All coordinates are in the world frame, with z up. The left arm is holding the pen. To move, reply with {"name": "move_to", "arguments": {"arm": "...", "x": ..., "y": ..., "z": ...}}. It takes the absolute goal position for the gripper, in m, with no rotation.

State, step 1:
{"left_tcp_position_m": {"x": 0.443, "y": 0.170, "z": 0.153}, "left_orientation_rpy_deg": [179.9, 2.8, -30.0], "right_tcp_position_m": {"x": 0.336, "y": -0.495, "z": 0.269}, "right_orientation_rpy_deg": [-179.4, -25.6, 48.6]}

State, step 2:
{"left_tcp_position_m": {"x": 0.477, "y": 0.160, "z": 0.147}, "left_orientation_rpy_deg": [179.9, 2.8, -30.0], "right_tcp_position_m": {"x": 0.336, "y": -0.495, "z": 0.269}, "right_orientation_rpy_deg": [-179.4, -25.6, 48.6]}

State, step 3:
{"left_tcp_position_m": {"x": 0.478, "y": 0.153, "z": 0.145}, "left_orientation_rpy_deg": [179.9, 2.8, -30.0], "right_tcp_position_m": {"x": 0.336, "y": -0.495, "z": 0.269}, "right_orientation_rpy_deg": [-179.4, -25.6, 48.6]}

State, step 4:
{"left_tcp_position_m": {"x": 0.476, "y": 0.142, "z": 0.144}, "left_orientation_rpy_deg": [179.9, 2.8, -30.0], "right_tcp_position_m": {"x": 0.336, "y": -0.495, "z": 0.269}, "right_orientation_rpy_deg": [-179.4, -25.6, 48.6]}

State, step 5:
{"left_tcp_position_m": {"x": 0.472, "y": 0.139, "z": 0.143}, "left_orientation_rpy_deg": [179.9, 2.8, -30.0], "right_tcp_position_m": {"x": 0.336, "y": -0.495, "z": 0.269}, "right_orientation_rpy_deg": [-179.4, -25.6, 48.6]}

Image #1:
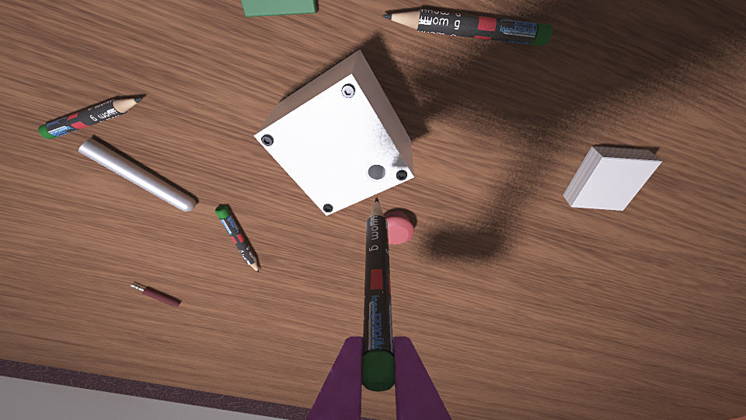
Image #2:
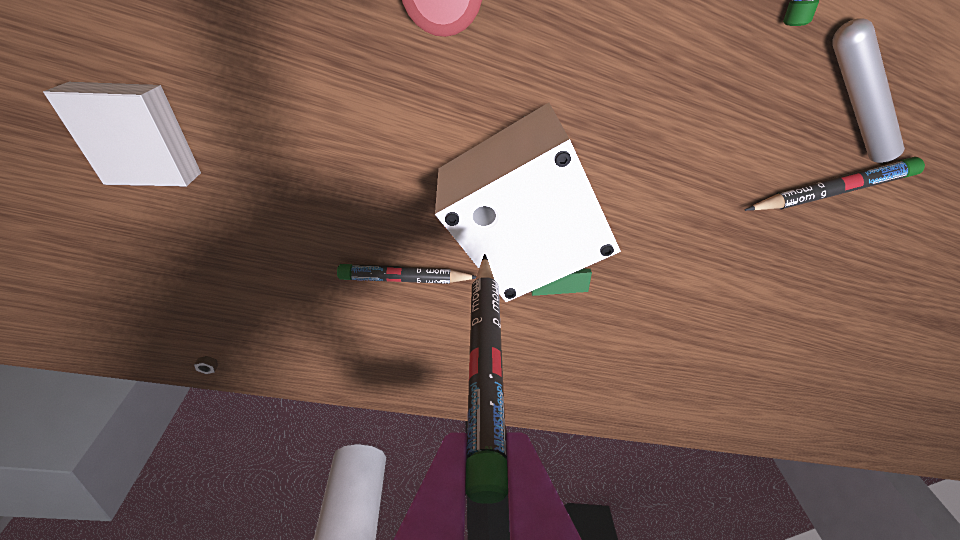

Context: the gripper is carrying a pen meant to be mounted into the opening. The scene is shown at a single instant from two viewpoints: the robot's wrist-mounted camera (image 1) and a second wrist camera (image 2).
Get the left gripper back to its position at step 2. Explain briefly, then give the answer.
Now at {"x": 0.472, "y": 0.139, "z": 0.143}
Move by {"x": 0.005, "y": 0.021, "z": 0.004}
x: 0.472 + 0.005 = 0.477
y: 0.139 + 0.021 = 0.160
z: 0.143 + 0.004 = 0.147
=> {"name": "move_to", "arguments": {"arm": "left", "x": 0.477, "y": 0.160, "z": 0.147}}

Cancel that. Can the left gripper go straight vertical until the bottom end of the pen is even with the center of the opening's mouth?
{"name": "move_to", "arguments": {"arm": "left", "x": 0.472, "y": 0.139, "z": 0.118}}

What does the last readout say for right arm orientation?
[-179.4, -25.6, 48.6]
